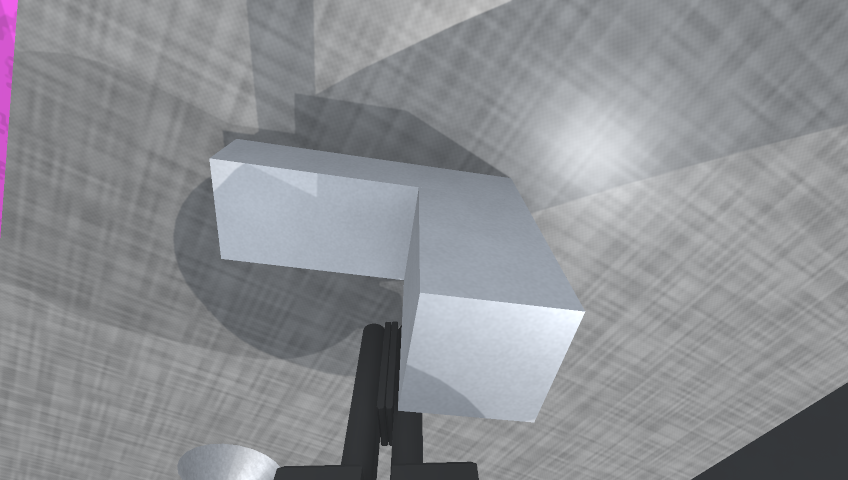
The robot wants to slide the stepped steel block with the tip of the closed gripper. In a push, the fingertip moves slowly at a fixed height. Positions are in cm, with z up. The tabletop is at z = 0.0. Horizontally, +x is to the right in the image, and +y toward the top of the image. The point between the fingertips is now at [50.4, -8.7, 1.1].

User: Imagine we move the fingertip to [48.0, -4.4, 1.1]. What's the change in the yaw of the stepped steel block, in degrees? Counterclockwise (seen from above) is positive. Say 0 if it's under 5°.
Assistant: -27

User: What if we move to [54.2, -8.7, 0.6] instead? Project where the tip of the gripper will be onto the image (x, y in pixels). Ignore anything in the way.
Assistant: [506, 327]

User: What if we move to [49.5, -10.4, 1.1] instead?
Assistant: [368, 378]

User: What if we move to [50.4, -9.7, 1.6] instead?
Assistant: [393, 372]
